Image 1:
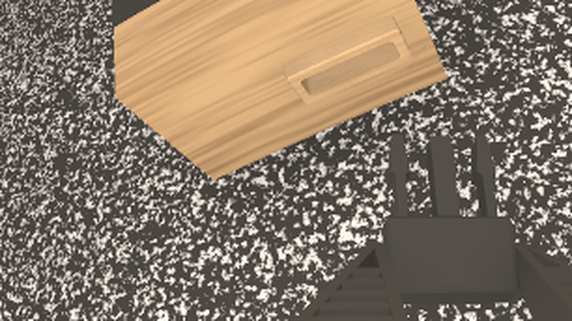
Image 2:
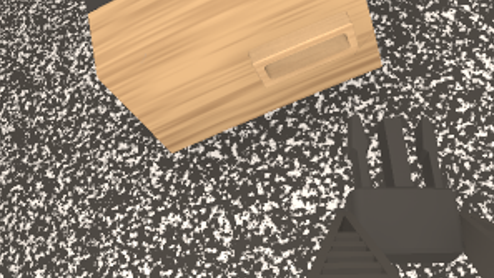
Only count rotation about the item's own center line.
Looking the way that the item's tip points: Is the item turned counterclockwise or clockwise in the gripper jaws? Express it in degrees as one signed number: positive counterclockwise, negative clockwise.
0
